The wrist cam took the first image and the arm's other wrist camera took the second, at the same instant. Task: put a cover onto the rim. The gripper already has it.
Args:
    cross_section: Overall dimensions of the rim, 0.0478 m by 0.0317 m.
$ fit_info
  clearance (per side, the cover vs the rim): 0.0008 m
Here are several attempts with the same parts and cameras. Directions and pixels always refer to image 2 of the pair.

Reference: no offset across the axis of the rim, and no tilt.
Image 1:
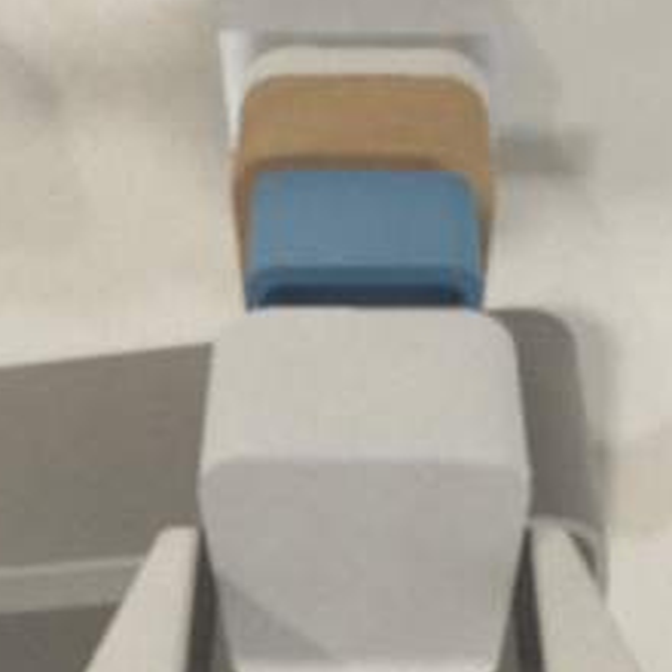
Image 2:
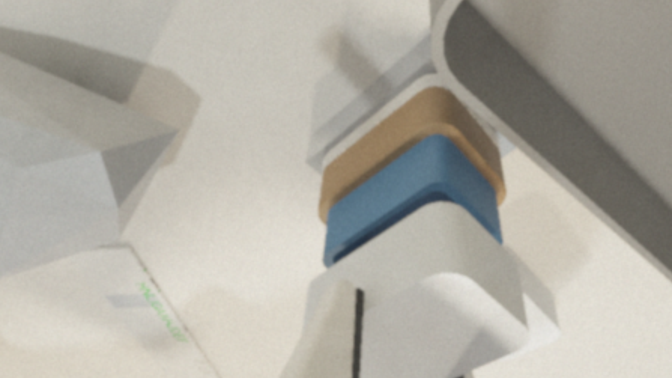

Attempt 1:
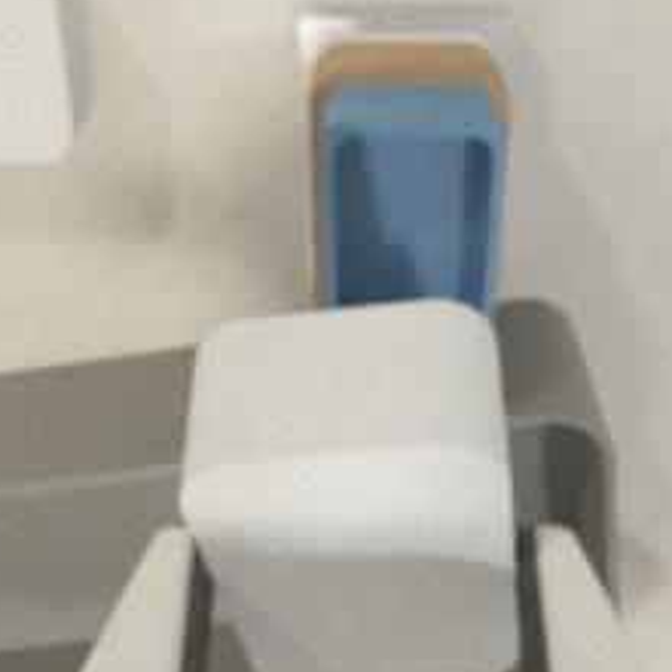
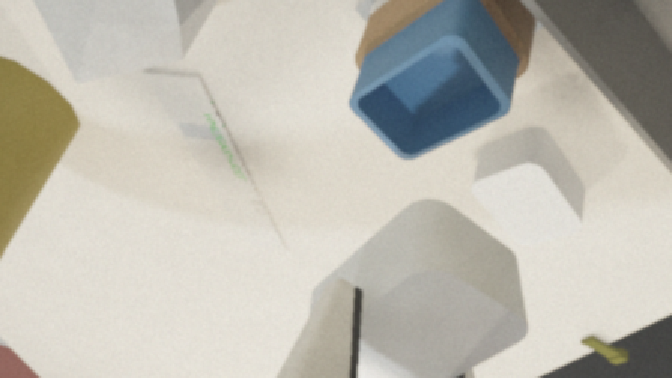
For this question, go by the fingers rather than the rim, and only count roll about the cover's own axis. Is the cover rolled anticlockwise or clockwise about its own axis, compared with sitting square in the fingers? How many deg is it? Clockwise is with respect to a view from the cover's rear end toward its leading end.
8° anticlockwise

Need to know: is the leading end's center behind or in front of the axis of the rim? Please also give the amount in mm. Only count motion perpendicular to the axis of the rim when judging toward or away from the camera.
3.0 mm behind

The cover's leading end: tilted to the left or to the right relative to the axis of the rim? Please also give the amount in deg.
10° left
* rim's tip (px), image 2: (426, 106)
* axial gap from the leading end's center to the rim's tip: 61.7 mm

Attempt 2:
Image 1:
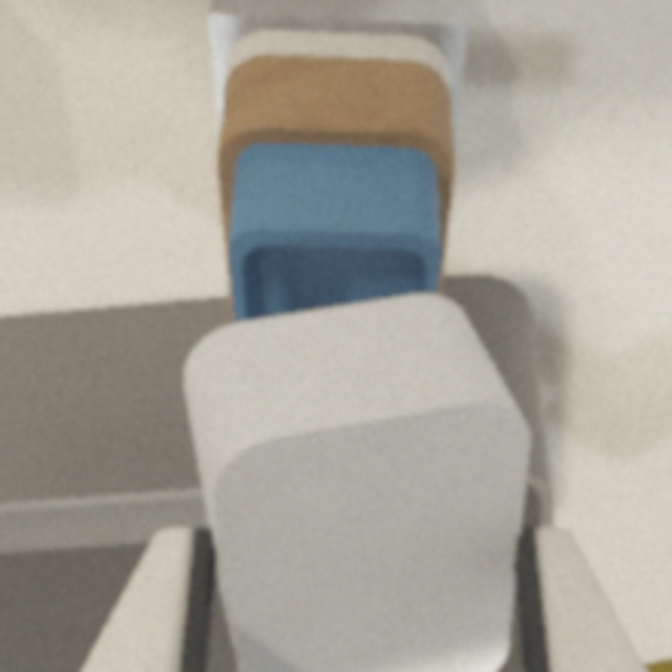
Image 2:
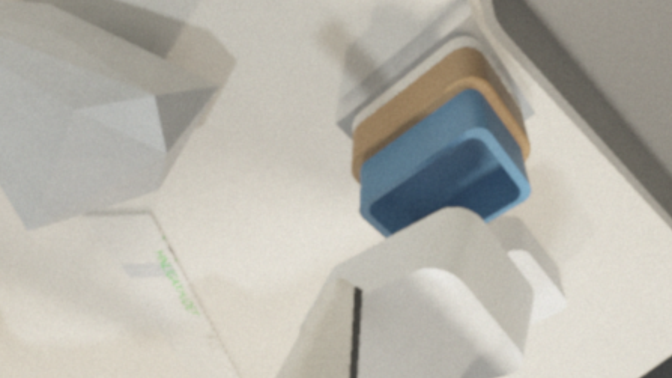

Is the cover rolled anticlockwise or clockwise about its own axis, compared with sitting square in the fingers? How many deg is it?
1° anticlockwise

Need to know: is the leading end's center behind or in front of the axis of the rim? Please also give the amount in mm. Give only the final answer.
3.6 mm behind

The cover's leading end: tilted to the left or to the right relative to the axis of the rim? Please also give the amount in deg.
17° right
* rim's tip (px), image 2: (444, 202)
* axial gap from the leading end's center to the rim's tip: 31.1 mm
